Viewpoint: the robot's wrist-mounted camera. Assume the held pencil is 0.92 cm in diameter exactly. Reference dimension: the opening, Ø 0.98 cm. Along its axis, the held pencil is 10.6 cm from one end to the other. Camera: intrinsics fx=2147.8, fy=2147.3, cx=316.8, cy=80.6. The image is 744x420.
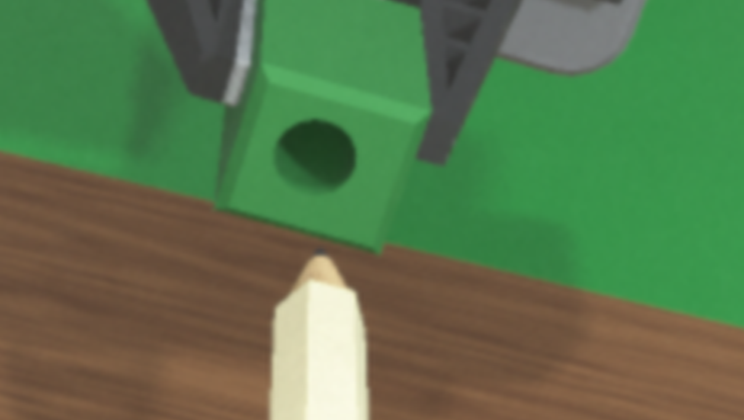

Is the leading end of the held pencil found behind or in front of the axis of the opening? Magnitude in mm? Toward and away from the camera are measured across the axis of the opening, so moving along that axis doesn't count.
In front, 1.8 mm
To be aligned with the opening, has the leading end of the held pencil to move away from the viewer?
Yes
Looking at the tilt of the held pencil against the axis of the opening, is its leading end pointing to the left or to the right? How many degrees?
0.0°
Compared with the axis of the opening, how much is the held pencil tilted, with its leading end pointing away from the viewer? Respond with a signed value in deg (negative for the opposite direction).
0.0
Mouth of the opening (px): (315, 157)
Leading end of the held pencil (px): (320, 251)
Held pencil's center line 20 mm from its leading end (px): (319, 345)
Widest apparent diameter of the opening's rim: 83 px
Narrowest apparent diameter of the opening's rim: 75 px
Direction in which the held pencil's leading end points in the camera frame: [0.00, -0.38, 0.93]
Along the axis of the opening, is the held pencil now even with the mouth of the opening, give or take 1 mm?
No
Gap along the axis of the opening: 28.2 mm
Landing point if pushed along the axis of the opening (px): (320, 143)
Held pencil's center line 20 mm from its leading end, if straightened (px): (319, 345)
